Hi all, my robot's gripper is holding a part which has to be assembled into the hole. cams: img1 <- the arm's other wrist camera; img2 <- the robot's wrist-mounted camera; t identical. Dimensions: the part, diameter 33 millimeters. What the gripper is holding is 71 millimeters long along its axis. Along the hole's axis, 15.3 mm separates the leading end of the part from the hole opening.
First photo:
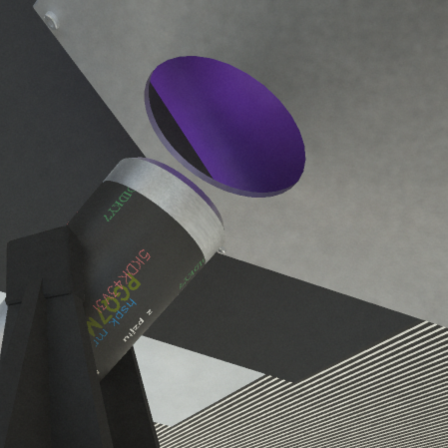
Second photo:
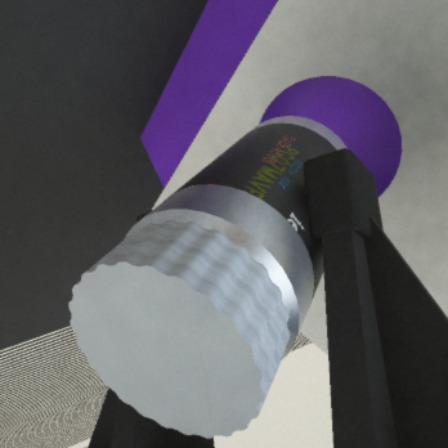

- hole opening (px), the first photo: (213, 137)
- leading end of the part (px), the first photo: (172, 199)
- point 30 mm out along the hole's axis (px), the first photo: (129, 235)
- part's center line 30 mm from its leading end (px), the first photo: (94, 289)
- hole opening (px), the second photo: (323, 151)
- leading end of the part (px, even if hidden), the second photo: (293, 175)
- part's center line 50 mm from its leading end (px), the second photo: (217, 277)
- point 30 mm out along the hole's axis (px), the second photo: (295, 191)
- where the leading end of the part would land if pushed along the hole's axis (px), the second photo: (307, 156)
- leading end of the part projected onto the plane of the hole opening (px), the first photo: (214, 151)
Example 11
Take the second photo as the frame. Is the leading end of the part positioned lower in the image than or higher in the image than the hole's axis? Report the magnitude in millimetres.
lower, 2.5 mm
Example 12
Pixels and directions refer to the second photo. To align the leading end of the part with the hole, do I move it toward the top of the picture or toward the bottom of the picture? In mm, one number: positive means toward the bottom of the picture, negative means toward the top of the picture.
-2.5
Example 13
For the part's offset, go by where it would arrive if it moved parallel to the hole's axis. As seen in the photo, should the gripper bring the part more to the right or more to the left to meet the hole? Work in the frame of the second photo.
It should bring it more to the right.
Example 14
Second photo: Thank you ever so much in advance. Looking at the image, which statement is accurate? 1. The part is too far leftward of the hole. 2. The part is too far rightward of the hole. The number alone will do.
1
